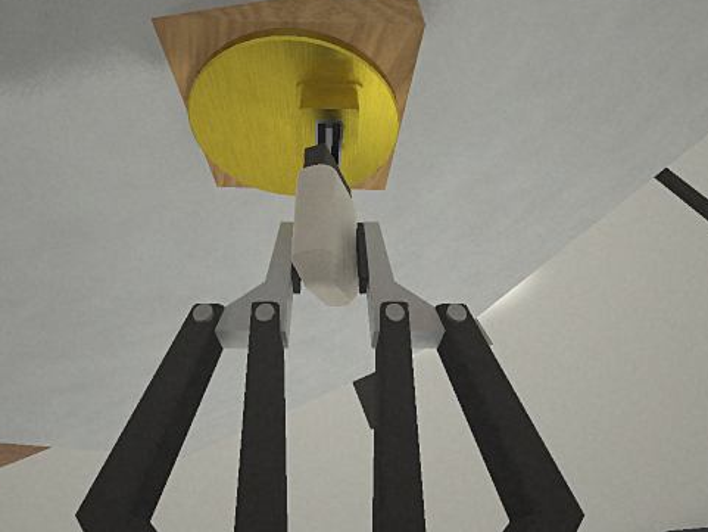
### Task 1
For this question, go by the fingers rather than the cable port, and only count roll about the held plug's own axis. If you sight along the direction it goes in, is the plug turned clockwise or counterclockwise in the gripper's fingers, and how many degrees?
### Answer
Counterclockwise, 21 degrees

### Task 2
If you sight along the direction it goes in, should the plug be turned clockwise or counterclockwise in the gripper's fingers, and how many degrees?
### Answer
Clockwise, 21 degrees

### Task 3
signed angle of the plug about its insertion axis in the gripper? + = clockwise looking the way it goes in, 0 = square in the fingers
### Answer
-21°

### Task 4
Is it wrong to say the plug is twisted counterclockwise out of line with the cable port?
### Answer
No

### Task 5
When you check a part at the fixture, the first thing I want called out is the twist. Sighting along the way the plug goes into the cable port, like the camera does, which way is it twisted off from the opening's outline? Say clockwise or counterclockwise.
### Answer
counterclockwise

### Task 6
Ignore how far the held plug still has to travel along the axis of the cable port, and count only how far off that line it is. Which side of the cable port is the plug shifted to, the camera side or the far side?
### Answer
The camera side, 2.9 mm.

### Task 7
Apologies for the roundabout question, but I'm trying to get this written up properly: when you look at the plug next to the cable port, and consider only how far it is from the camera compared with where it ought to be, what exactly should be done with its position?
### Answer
Move it farther from the camera
